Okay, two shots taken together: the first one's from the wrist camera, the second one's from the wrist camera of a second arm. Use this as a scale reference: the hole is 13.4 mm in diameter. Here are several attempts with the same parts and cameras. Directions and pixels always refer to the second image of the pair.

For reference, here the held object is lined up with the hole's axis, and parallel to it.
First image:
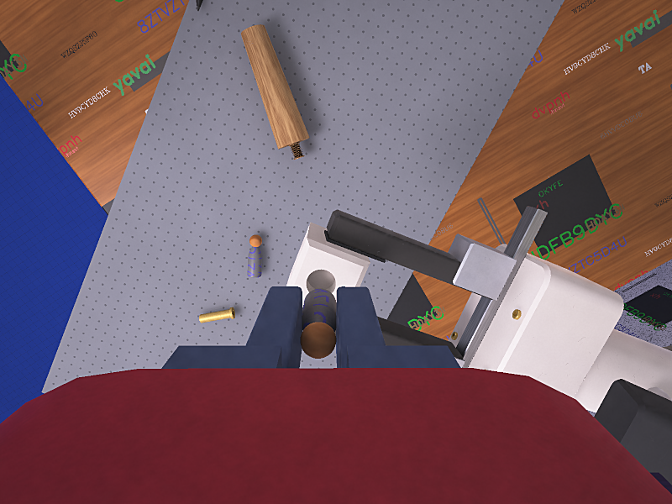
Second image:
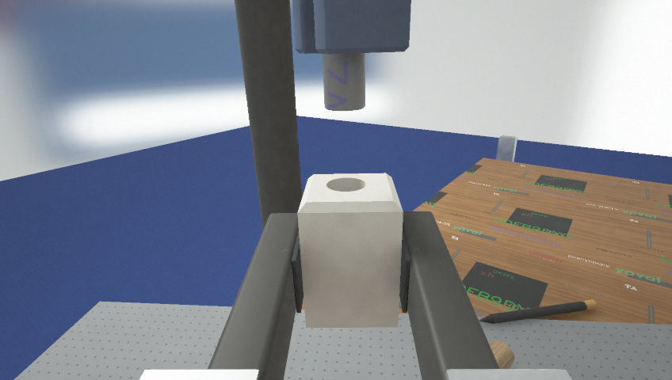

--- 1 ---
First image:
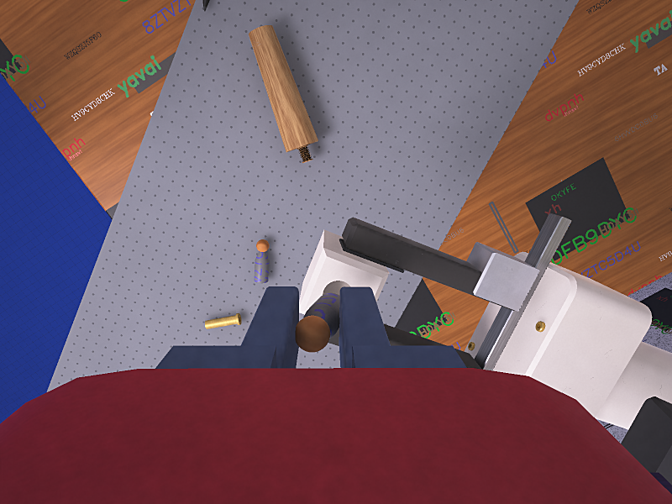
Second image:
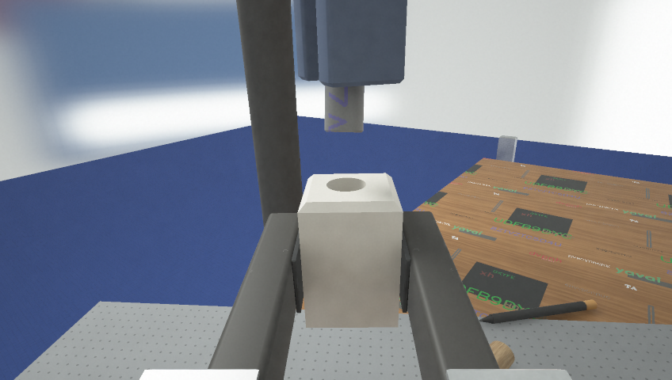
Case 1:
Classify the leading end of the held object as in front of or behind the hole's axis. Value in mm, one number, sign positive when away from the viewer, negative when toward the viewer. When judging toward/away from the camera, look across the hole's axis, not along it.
3.0

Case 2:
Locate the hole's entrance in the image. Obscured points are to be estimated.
(346, 184)

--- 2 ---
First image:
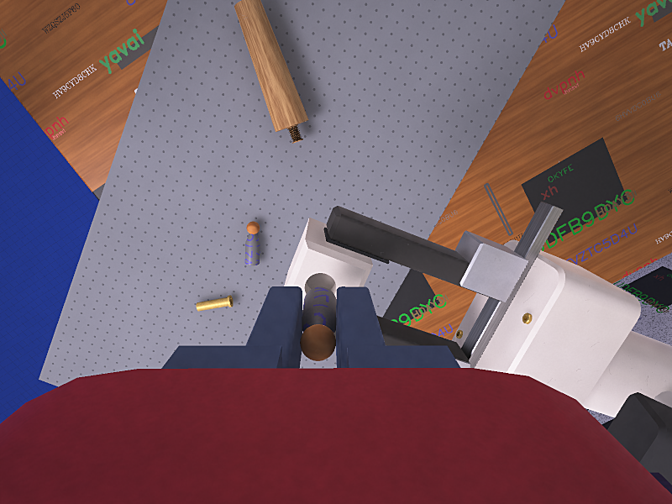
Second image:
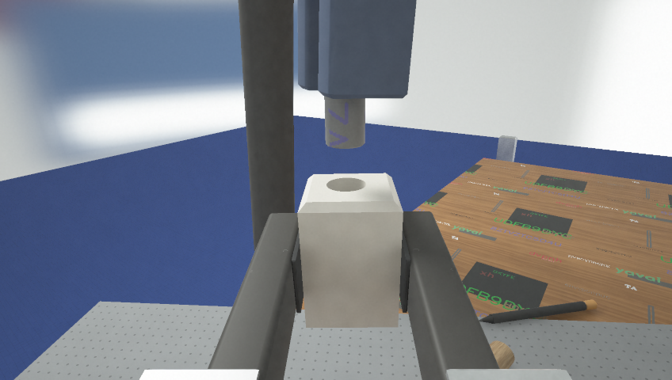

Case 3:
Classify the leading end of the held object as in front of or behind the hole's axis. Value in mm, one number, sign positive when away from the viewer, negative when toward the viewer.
-0.2

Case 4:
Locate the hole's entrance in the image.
(346, 184)

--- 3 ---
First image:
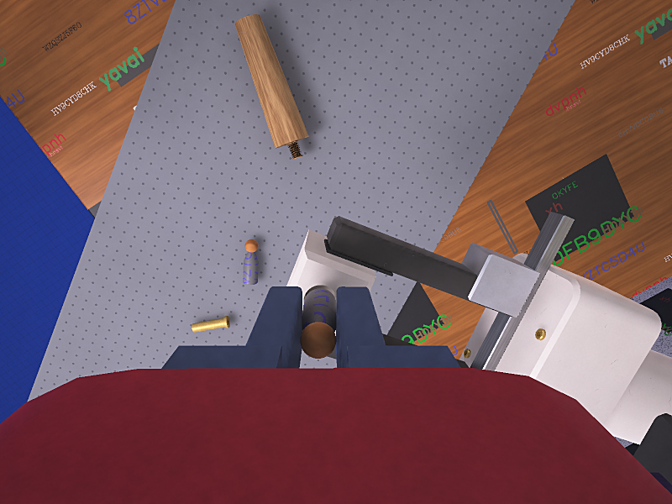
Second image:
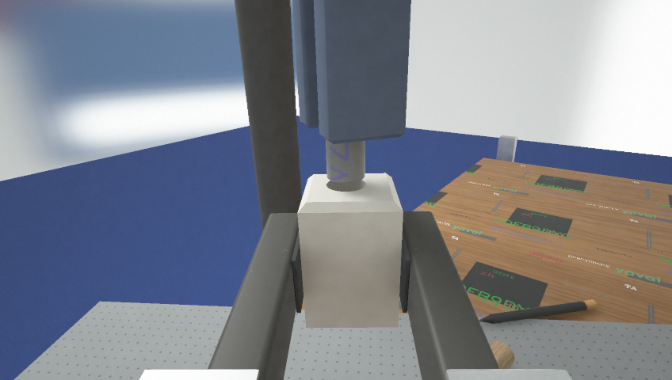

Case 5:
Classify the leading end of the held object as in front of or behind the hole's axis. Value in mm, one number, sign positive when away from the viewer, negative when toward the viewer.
0.1

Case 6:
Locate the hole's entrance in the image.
(346, 184)
